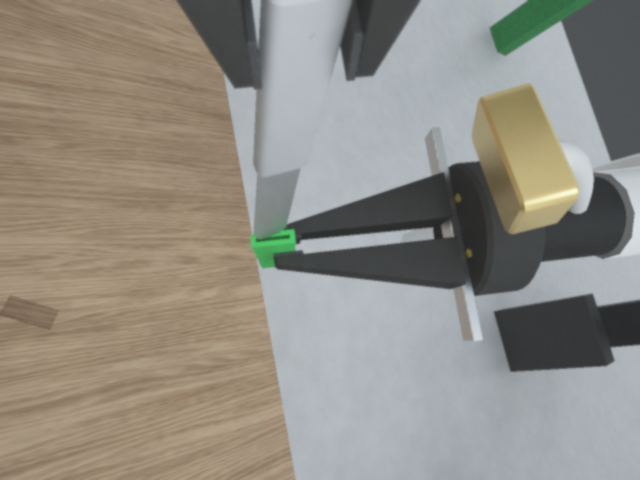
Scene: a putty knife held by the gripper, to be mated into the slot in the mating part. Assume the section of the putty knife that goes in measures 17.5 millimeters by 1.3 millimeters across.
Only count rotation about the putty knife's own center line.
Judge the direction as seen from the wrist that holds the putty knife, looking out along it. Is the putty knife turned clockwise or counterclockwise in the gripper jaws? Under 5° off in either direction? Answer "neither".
counterclockwise
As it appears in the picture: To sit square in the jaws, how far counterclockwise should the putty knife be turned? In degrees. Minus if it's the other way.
-13
